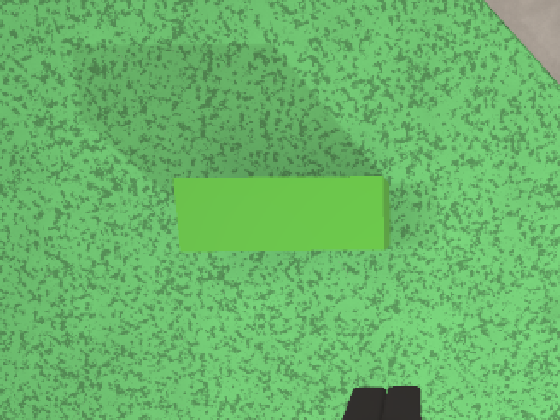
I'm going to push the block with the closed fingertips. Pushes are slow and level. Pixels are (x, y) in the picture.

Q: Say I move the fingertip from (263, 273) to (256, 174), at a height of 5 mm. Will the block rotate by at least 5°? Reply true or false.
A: true
